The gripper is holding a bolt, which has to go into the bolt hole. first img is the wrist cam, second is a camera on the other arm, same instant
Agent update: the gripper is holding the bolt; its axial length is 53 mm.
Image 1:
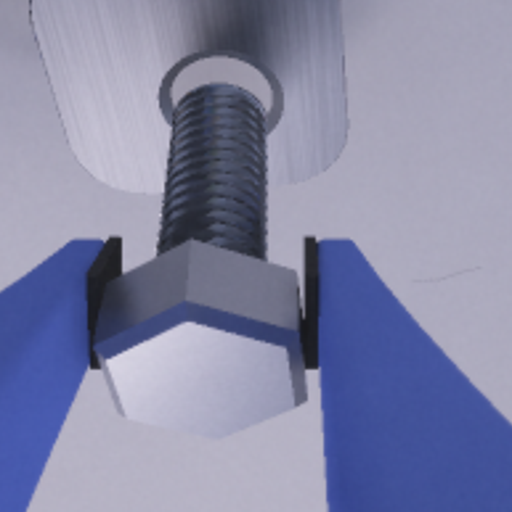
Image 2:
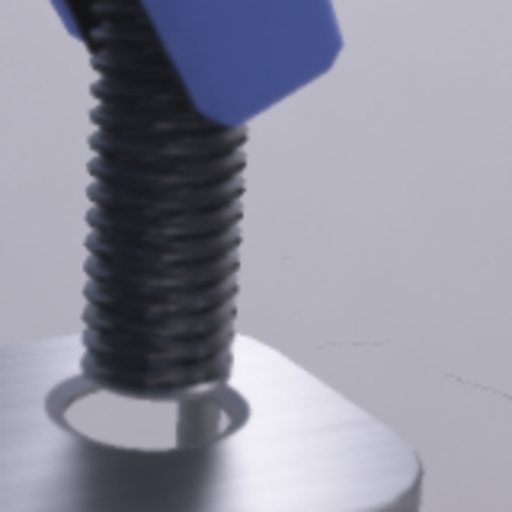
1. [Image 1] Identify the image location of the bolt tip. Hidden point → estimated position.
(220, 118)

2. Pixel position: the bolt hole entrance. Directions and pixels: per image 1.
(221, 101)

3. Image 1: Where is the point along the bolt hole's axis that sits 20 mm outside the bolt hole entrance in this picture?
(213, 180)

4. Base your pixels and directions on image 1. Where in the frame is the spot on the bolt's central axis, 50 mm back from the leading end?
(204, 368)

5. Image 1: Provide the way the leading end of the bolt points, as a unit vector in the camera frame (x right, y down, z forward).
[-0.02, -0.65, 0.76]

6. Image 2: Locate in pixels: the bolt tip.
(155, 373)

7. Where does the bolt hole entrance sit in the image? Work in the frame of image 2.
(147, 405)

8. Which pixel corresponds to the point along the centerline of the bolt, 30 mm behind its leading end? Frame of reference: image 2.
(170, 83)

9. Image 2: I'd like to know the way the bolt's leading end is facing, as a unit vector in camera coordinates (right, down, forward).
[-0.01, 0.93, 0.36]

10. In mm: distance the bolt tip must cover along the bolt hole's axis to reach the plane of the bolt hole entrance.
3.5 mm

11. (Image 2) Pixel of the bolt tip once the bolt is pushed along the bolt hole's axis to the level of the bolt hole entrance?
(154, 404)

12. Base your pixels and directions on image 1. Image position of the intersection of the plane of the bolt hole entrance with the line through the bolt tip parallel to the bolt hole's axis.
(221, 105)

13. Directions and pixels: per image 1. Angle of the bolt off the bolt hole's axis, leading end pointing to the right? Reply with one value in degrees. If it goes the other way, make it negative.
-1

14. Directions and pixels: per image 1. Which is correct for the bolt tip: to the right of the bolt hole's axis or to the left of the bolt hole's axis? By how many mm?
Right, 0.1 mm

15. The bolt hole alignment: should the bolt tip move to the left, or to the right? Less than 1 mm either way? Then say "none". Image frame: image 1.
none
